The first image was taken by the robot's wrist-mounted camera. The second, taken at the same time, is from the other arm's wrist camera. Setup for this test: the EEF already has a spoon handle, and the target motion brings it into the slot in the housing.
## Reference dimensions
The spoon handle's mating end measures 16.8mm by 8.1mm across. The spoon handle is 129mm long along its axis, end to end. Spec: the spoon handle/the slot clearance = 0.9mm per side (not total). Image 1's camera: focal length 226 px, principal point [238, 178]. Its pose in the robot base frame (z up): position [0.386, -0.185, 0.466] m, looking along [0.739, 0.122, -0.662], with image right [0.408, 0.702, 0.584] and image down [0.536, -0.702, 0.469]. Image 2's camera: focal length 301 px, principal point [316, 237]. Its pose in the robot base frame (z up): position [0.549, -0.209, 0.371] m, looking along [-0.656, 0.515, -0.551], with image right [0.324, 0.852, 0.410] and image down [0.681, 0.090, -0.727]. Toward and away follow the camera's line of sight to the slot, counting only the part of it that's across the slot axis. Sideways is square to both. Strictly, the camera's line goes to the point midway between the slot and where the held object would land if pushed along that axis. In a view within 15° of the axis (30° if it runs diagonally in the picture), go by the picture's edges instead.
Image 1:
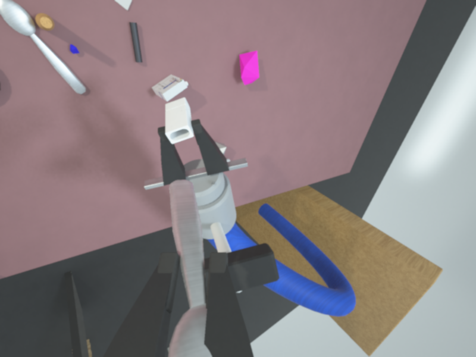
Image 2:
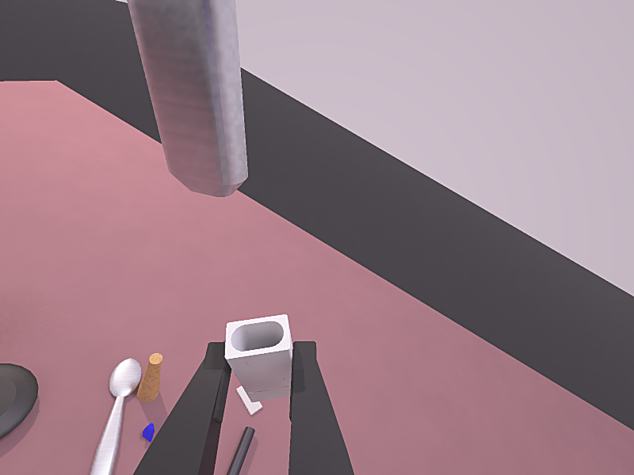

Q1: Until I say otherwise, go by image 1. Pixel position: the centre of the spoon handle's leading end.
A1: [180, 182]
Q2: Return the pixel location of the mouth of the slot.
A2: [179, 134]
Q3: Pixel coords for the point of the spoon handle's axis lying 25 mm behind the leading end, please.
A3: [184, 206]
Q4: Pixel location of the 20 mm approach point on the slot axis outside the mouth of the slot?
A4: [180, 149]
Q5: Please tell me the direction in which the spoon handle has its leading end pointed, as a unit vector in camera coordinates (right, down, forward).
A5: [-0.28, -0.60, 0.75]
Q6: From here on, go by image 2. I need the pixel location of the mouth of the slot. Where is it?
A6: [257, 335]
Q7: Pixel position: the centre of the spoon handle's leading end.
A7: [211, 189]
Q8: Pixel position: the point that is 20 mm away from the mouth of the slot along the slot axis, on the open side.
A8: [247, 305]
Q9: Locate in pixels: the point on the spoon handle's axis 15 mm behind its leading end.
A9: [199, 116]
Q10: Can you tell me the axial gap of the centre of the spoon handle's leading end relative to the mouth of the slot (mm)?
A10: 61.4 mm
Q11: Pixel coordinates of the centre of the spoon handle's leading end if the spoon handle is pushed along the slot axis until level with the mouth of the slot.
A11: [257, 326]
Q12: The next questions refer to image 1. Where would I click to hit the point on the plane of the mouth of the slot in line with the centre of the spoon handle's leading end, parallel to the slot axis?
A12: [177, 131]
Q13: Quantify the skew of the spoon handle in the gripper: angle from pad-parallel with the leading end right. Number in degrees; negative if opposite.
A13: -15.8
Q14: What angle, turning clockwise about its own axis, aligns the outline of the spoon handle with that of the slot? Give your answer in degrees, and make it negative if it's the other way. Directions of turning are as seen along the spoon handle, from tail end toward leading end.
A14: -25.0
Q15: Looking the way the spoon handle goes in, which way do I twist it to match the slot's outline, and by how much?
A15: Counterclockwise, 25.0°
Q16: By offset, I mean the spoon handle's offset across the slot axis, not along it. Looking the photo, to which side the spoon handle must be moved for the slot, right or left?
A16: Right
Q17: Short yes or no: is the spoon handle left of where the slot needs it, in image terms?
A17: Yes
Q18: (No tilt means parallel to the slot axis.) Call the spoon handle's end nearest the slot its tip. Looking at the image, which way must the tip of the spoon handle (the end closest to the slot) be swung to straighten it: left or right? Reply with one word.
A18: right
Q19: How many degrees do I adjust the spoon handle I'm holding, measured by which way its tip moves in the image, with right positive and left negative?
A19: 2.9°
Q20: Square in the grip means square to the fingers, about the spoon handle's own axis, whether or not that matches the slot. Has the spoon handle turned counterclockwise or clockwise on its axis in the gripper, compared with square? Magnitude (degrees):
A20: Clockwise, 8.1 degrees
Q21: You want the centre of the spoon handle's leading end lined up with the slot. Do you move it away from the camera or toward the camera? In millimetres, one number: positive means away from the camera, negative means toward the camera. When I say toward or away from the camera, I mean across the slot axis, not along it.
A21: 3.3
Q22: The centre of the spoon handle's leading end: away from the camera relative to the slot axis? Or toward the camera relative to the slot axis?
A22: Toward
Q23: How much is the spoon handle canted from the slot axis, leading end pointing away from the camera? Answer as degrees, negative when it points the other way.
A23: 9.8
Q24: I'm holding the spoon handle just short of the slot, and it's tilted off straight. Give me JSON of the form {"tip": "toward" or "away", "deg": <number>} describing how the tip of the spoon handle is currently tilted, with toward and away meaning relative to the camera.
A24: {"tip": "away", "deg": 9.8}
